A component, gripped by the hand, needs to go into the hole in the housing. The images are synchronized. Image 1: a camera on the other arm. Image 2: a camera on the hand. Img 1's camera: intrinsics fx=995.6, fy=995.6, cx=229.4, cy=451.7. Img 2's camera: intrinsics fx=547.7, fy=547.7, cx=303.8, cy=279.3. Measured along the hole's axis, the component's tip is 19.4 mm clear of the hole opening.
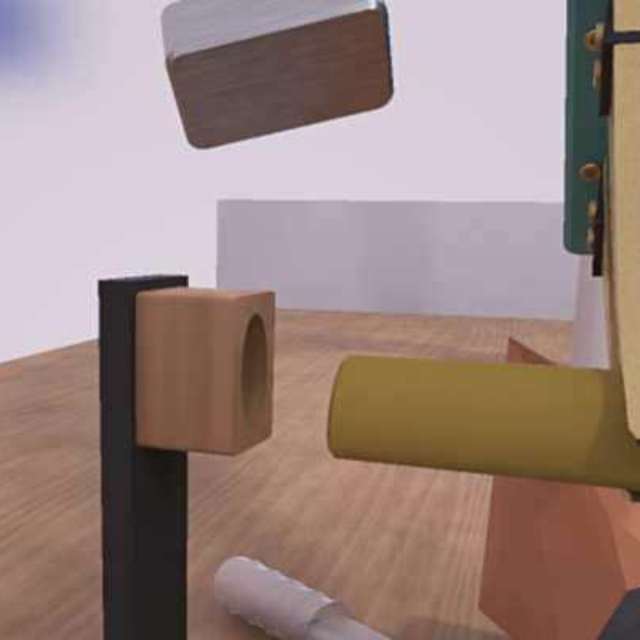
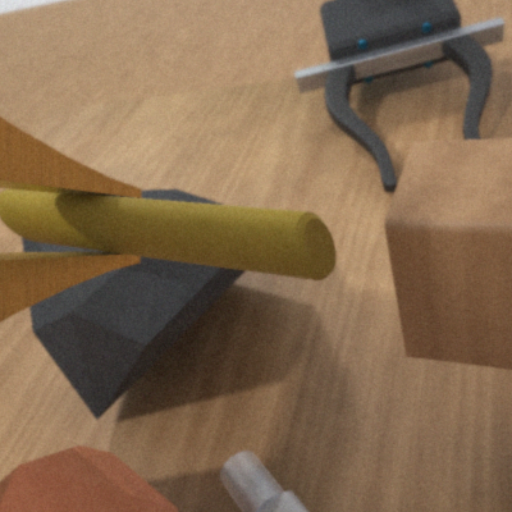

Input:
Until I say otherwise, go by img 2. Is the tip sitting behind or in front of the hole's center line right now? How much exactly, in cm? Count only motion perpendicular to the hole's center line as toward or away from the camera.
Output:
Behind, 0.69 cm
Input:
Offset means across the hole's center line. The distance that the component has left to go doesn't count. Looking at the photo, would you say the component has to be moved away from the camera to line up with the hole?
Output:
No
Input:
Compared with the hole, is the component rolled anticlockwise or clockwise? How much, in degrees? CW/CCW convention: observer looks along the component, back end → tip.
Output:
Clockwise, 25°
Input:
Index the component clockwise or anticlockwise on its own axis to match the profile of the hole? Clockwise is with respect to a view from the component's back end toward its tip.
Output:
Anticlockwise
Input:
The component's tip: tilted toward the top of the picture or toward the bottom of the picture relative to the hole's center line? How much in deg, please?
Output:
Down, 3°
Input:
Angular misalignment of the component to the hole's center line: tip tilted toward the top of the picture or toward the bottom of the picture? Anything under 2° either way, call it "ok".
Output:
Down
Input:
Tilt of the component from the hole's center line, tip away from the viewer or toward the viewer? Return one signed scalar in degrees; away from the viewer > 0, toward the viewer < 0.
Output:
-2
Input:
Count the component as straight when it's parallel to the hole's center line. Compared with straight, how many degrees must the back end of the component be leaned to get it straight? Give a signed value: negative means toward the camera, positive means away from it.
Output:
-2°
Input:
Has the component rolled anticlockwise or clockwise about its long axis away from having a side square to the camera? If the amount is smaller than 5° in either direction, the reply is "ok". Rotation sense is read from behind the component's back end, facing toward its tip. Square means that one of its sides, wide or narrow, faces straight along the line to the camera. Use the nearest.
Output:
Anticlockwise
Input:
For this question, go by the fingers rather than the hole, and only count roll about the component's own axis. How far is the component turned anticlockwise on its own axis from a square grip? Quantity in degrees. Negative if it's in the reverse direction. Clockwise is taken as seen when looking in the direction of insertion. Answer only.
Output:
25
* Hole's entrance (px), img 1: (254, 371)
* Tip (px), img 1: (337, 405)
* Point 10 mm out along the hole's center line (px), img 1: (301, 375)
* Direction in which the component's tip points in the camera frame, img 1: [-0.90, -0.10, 0.44]
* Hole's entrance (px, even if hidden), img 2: (410, 252)
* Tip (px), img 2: (321, 248)
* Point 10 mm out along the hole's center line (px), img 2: (355, 250)
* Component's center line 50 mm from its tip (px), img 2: (128, 227)
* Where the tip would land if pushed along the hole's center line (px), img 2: (418, 252)
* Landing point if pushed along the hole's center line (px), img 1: (244, 397)
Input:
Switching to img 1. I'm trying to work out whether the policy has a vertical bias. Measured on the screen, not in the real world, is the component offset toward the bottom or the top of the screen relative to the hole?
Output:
Bottom
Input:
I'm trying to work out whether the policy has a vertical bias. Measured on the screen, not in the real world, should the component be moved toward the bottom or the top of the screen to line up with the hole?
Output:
Top
